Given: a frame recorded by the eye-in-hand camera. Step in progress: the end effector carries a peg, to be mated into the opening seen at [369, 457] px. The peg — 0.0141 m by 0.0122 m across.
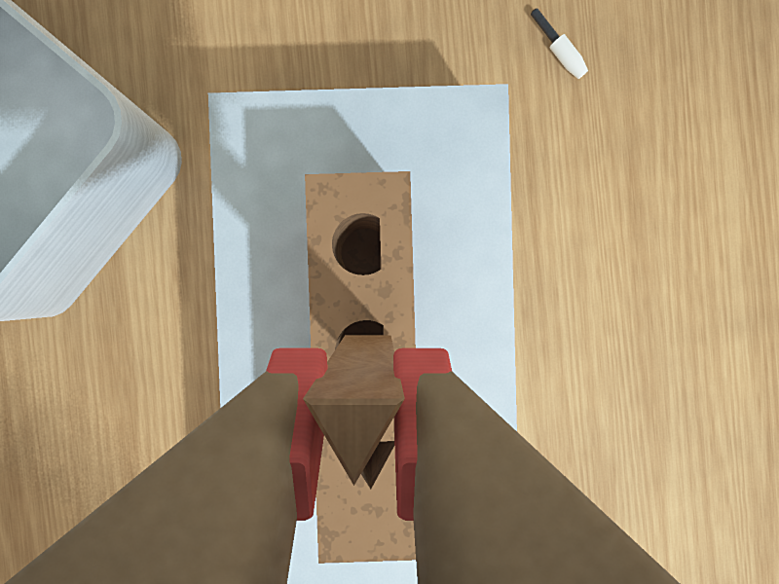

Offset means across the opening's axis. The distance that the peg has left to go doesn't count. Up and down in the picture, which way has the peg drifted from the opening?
Up

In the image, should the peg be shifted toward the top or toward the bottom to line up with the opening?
Toward the bottom

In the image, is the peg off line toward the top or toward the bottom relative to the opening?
Toward the top
